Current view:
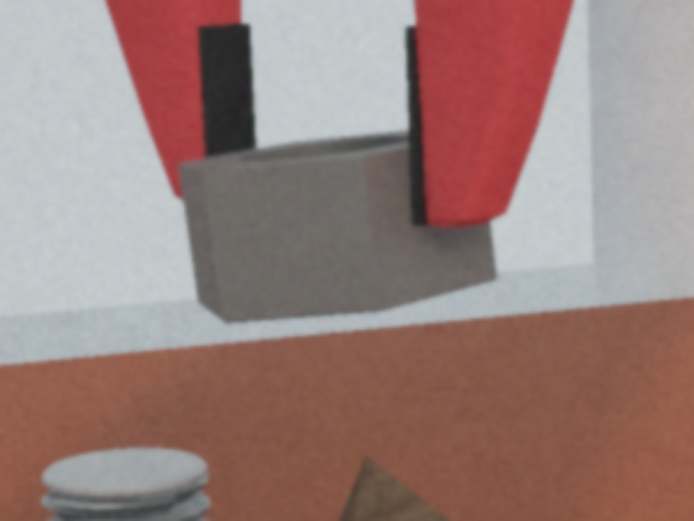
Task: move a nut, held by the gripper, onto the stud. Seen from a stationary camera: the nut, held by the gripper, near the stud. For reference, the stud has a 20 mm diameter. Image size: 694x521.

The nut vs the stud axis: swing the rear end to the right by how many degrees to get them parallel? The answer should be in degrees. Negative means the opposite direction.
5
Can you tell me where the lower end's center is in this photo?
(345, 292)
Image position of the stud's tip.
(124, 466)
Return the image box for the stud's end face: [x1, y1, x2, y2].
[46, 448, 201, 485]
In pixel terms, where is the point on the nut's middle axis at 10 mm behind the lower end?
(333, 208)
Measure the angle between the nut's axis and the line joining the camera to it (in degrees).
82°
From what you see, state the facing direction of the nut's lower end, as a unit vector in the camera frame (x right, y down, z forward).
[0.12, 0.98, 0.18]
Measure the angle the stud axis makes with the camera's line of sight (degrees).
77°
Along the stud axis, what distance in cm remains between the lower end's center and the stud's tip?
2.0 cm
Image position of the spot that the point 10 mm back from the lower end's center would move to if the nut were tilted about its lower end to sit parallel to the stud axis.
(341, 207)
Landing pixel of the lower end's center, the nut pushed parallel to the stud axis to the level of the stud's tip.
(351, 455)
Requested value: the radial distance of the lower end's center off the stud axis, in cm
2.7 cm
